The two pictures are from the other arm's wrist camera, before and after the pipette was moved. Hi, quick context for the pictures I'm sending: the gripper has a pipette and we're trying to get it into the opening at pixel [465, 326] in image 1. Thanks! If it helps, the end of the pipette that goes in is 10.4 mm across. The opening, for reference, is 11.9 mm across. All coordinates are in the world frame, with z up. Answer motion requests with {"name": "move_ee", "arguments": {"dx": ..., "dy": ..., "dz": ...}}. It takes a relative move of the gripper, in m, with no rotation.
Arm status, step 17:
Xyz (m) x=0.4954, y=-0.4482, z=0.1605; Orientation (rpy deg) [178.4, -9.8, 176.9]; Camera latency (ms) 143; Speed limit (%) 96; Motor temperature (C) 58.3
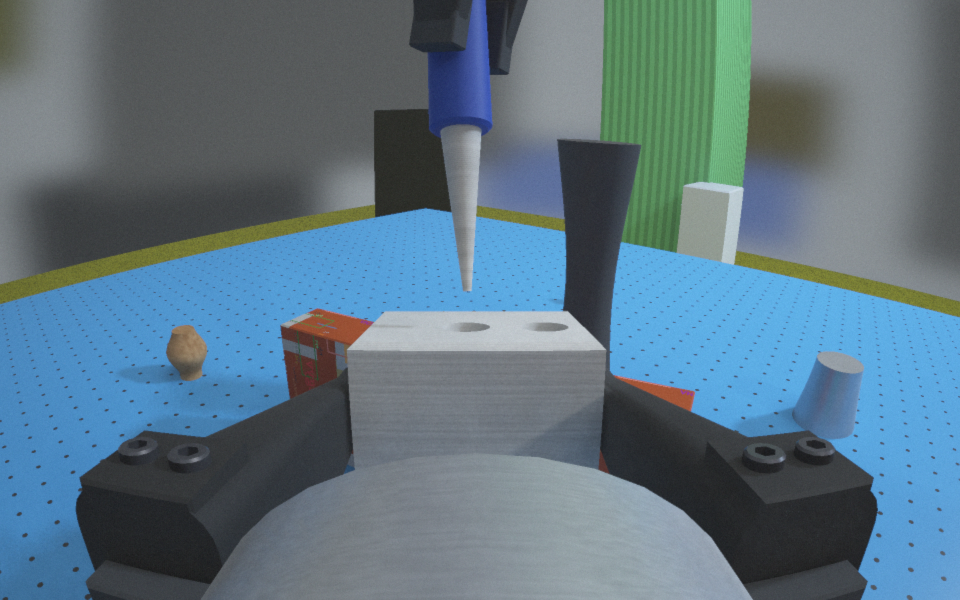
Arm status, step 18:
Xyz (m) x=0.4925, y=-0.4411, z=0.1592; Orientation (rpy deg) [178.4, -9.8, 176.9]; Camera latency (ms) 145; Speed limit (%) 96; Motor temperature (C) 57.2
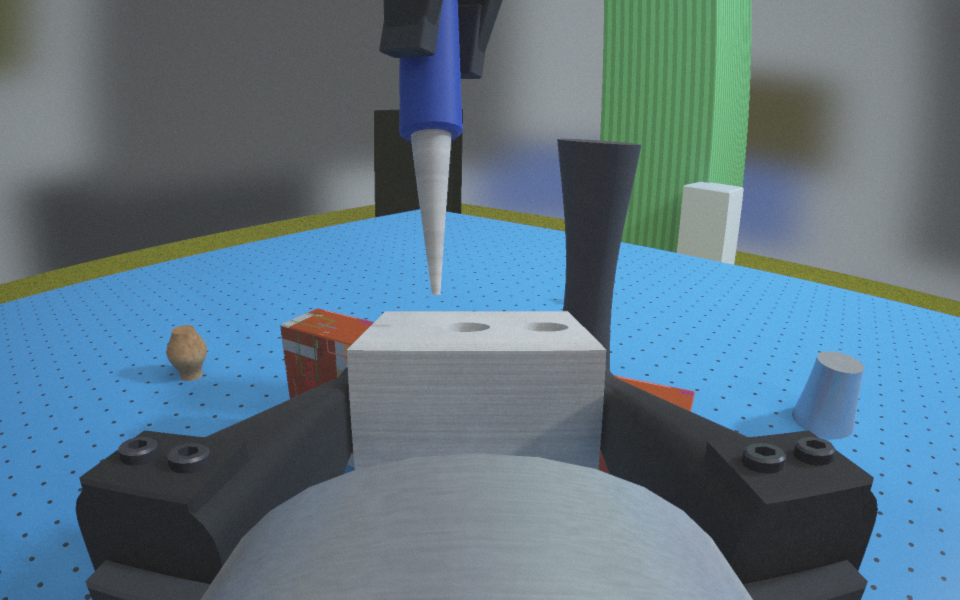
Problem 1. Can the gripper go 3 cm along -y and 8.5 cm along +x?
{"name": "move_ee", "arguments": {"dx": 0.0850, "dy": -0.0300, "dz": 0.0000}}

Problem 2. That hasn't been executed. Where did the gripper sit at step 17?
x=0.4954, y=-0.4482, z=0.1605
